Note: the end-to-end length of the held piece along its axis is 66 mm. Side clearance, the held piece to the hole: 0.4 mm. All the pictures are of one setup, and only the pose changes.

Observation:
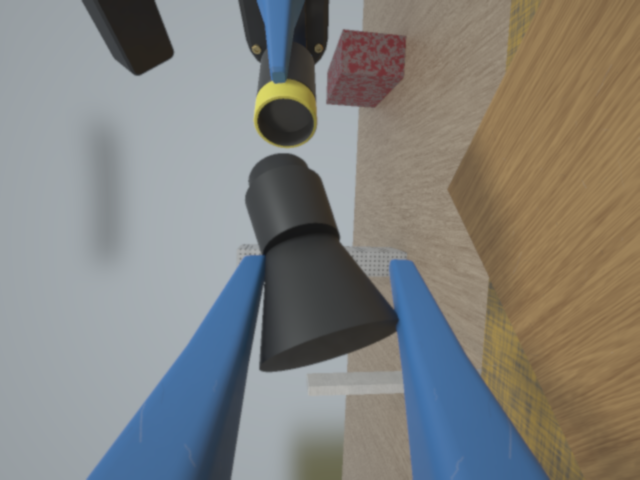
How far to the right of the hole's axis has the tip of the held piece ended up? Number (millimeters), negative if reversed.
-1.9

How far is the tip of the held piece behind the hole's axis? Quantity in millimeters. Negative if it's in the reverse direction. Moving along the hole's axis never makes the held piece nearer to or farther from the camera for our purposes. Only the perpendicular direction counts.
+0.7

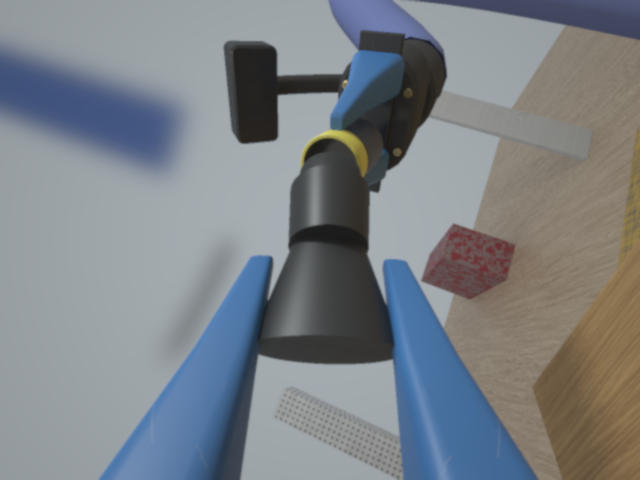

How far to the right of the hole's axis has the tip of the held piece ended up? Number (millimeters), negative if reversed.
+5.0

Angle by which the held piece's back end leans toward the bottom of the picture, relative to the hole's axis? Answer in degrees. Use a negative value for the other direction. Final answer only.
+27.3

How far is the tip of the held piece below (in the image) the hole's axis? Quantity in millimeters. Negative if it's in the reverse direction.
-1.1

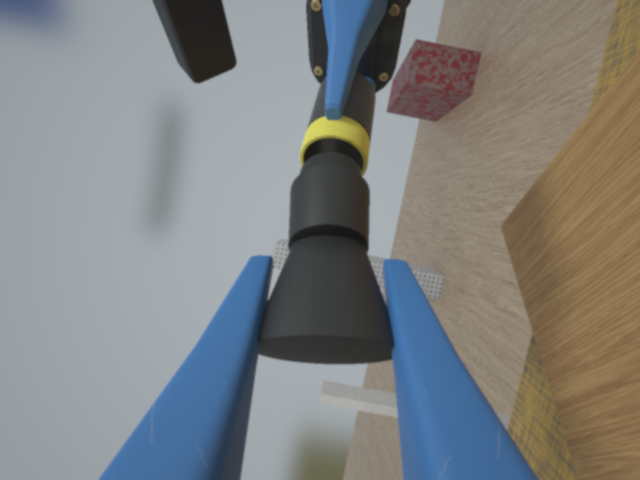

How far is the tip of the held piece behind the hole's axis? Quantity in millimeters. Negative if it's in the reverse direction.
-0.2

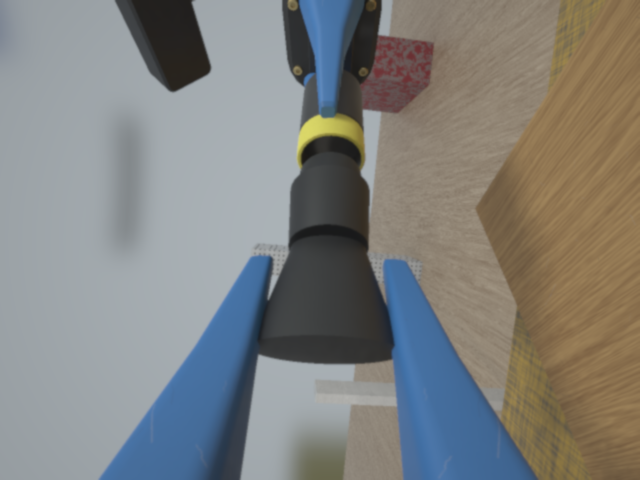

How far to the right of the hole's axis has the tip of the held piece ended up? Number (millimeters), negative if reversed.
0.0

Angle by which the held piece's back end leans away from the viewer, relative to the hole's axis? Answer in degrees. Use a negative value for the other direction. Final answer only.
0.0

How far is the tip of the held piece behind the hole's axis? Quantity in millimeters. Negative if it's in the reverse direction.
0.0

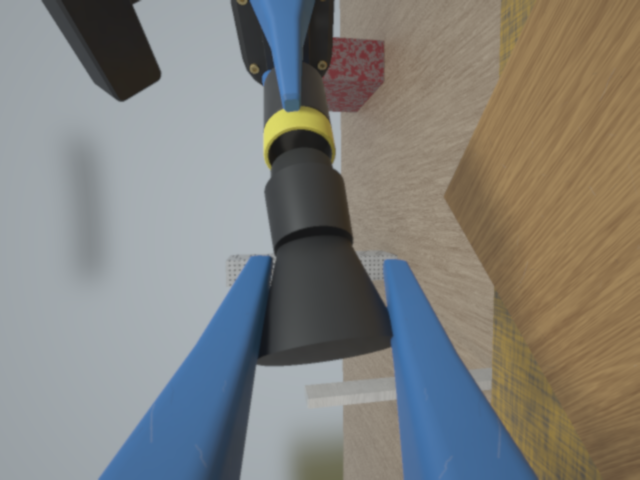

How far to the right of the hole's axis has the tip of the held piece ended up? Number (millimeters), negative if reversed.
0.0

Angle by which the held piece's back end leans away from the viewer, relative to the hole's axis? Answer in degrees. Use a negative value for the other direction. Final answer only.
+5.1

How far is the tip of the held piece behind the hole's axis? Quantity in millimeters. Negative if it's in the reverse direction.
+2.7

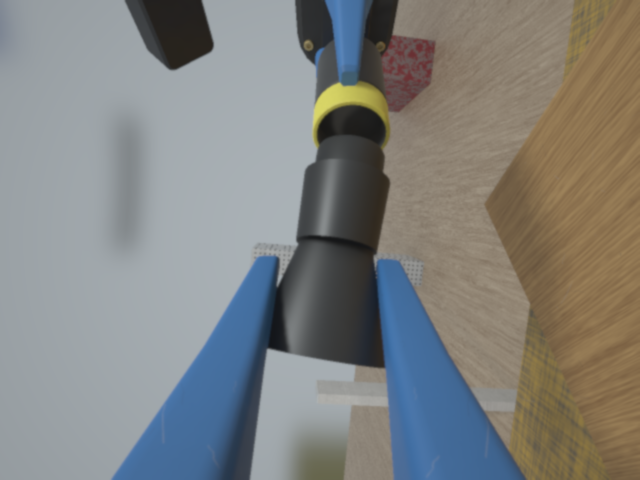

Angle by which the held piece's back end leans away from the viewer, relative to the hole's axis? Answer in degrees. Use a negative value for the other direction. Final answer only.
+19.9

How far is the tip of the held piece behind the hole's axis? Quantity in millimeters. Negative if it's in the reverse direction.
+2.3

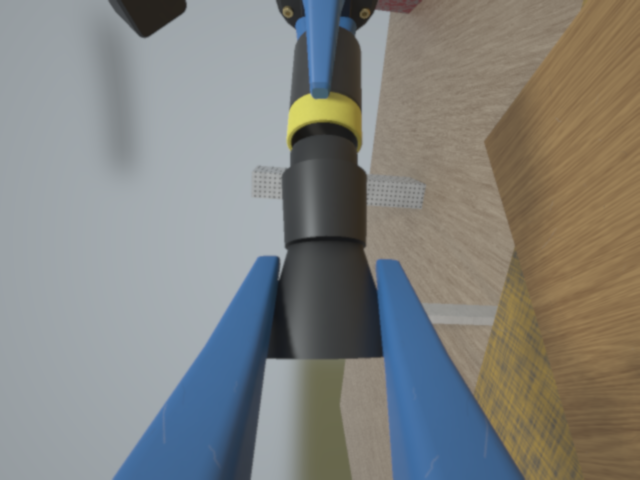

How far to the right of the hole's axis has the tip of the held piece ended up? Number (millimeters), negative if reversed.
-0.1

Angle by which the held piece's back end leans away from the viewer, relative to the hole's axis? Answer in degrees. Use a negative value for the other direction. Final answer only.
+5.9

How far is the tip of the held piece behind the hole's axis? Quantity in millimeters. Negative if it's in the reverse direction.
-2.3

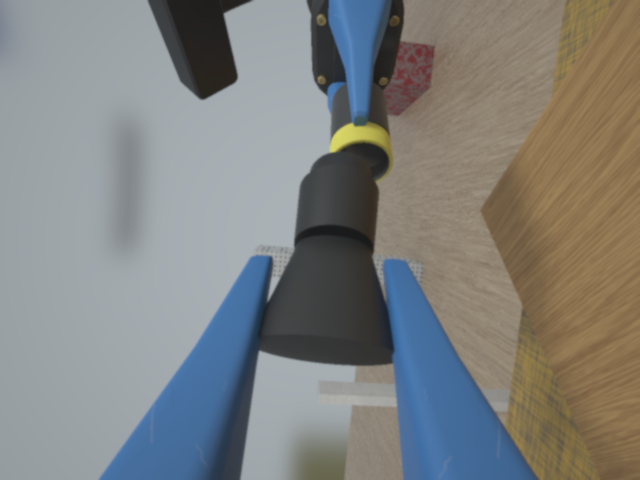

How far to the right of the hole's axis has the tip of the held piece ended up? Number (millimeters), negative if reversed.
-8.2

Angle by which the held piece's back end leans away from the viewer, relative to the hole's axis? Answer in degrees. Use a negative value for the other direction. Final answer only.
+0.8

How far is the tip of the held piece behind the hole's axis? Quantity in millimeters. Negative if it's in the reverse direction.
-10.5
